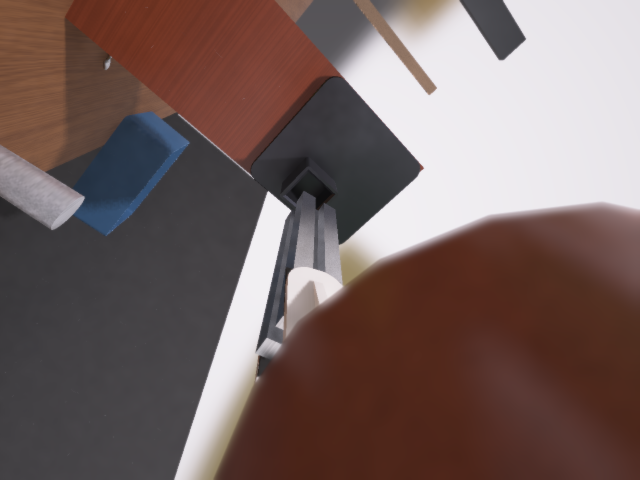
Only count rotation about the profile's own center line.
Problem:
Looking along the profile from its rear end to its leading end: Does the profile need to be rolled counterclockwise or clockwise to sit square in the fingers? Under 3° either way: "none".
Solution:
Counterclockwise
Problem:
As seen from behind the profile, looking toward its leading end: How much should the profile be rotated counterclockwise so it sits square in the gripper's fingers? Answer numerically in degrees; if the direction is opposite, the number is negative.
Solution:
10.9
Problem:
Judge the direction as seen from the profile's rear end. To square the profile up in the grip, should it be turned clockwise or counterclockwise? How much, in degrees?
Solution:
Counterclockwise, 10.9°
